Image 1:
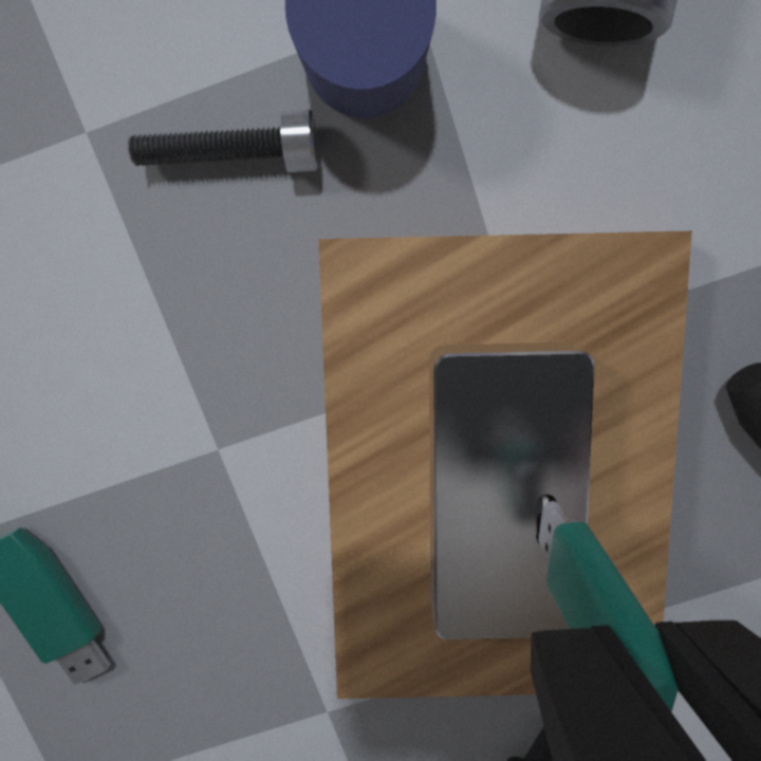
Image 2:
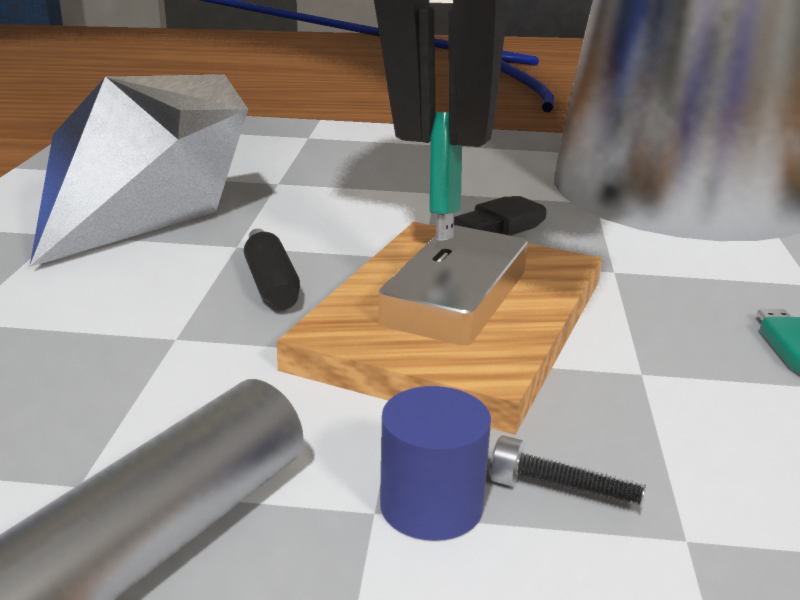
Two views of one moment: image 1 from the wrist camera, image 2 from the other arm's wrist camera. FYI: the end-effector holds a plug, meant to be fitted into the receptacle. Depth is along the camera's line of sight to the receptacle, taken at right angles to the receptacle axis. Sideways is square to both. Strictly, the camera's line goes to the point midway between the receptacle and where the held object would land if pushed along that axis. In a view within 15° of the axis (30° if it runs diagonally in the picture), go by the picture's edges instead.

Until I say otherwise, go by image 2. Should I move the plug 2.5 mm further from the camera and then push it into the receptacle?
Not yet. Swing the plug's rear end 17 degrees nearer to the camera, pivoting on its tip. Then make that move, and push it straight in.
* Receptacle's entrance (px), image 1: (546, 520)
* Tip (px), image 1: (548, 522)
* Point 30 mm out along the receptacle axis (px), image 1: (611, 626)
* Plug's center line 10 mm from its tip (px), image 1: (574, 568)
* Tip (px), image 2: (444, 238)
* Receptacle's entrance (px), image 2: (442, 255)
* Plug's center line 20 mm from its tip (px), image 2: (446, 161)
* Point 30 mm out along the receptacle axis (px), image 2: (447, 146)
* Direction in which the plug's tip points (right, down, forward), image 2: [-0.01, 0.98, 0.19]
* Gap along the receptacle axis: 5.9 mm
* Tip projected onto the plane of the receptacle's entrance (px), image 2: (443, 259)
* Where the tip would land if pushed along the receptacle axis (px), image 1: (538, 507)

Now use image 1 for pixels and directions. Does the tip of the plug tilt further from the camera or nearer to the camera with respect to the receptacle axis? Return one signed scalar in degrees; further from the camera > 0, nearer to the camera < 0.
-17

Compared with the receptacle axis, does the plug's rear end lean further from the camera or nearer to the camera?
Further
